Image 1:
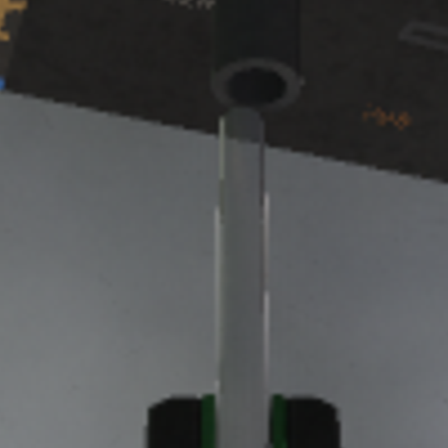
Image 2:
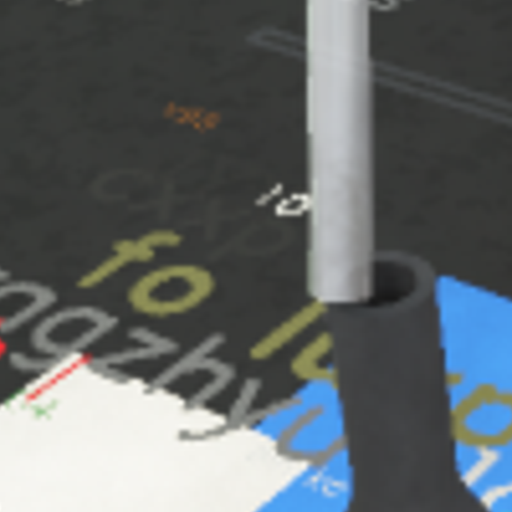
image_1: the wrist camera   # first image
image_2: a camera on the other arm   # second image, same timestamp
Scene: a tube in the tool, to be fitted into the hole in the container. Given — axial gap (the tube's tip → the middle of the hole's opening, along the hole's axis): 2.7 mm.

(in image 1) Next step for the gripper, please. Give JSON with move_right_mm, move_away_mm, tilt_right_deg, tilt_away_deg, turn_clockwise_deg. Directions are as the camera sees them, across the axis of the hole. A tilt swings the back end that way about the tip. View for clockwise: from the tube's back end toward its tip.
{"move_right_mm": 2.4, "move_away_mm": -6.5, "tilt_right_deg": 0, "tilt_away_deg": 18, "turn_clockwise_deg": 0}
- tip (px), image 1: (241, 125)
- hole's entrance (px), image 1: (256, 87)
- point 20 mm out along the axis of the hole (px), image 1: (256, 197)
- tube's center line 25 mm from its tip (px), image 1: (242, 231)
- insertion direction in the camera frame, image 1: [0.00, -0.95, 0.32]
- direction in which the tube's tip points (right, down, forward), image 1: [0.00, -0.80, 0.60]
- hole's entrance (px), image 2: (379, 283)
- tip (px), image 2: (341, 293)
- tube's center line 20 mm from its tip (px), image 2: (339, 134)
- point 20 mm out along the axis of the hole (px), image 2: (360, 147)
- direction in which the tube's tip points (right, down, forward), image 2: [-0.04, 0.95, 0.32]
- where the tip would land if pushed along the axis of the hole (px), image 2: (343, 311)
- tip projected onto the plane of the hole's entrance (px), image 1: (241, 111)
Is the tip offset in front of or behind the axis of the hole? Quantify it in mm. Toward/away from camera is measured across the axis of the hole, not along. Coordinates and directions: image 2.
5.0 mm in front
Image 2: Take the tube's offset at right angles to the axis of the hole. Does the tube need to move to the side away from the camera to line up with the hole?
Yes
